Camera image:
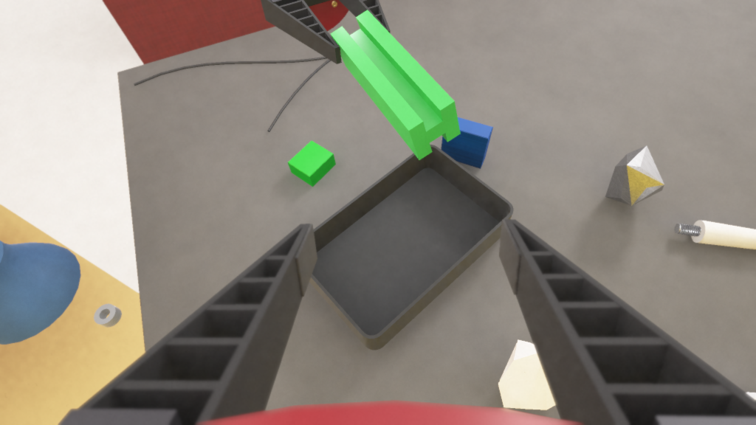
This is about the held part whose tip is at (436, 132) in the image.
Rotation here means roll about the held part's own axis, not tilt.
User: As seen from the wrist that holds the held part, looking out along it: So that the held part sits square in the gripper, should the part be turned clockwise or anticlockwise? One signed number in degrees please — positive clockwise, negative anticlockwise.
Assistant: -17

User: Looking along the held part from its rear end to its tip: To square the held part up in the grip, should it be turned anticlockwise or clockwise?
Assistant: anticlockwise
